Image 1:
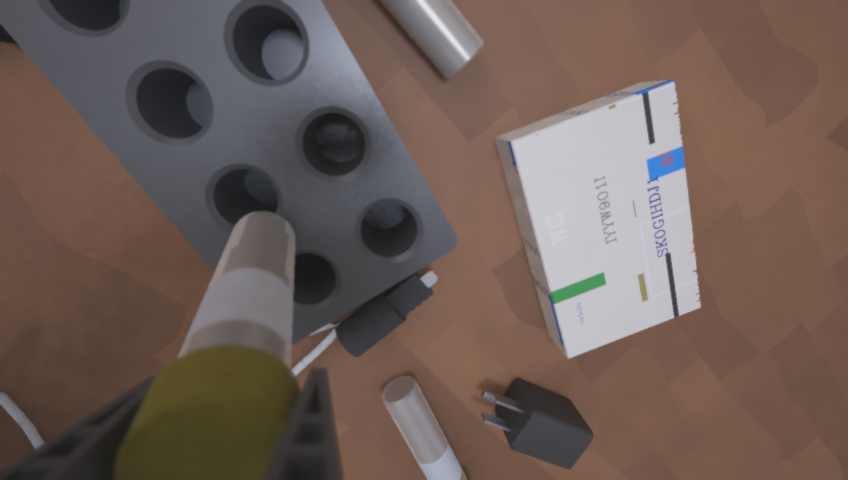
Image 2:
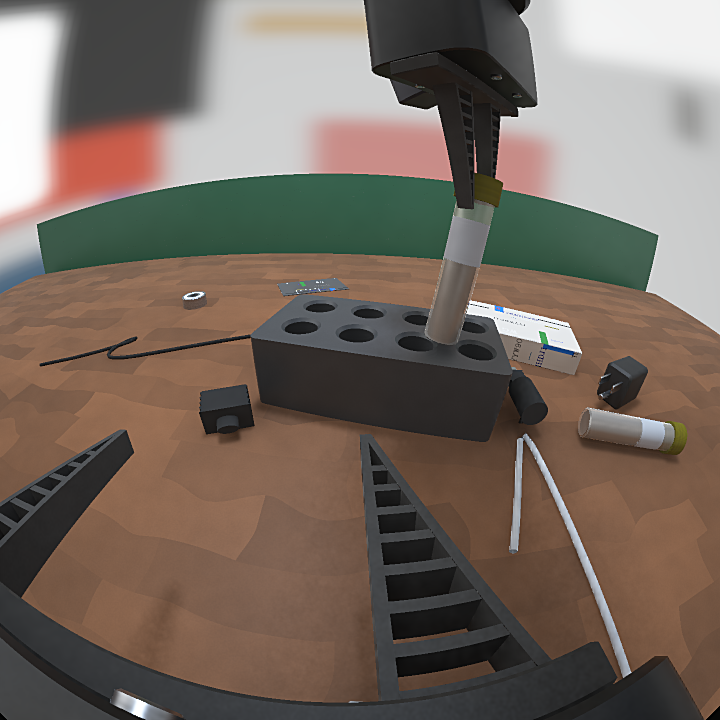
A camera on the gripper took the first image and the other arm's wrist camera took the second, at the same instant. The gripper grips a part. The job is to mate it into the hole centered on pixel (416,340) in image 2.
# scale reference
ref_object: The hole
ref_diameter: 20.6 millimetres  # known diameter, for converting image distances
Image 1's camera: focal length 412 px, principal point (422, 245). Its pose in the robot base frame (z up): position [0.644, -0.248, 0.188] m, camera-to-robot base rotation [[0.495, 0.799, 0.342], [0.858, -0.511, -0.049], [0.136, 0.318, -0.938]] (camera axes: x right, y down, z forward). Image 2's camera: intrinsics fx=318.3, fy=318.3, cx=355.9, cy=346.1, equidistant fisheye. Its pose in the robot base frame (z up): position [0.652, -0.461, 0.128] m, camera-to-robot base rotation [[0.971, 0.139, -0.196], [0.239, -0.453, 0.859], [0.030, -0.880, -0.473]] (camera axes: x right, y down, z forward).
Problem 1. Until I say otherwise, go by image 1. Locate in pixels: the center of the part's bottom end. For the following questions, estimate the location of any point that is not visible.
(264, 238)
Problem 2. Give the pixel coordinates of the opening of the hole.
(244, 200)
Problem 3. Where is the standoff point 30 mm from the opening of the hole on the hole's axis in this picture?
(213, 225)
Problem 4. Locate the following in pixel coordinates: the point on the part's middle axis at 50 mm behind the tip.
(246, 318)
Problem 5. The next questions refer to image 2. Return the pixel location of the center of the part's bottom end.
(440, 338)
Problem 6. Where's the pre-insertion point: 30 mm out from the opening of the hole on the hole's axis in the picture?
(422, 290)
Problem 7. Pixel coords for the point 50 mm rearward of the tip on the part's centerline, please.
(464, 251)
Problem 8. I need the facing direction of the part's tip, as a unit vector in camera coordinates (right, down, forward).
[-0.17, 0.89, 0.43]
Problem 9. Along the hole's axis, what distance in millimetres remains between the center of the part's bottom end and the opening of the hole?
4.1 mm
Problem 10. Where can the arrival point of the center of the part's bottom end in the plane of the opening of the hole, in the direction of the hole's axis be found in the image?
(439, 345)
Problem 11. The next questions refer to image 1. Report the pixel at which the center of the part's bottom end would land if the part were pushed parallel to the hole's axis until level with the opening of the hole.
(267, 234)
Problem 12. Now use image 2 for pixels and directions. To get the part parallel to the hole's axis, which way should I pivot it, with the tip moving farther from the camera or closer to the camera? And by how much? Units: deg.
farther, 5°
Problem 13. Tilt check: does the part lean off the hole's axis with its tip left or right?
left
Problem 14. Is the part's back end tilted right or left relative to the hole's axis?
right
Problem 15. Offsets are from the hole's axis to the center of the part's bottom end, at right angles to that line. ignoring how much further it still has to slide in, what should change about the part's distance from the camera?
make it farther
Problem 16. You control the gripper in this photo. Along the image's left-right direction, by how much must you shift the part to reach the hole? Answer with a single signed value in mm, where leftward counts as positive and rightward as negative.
+13.4 mm
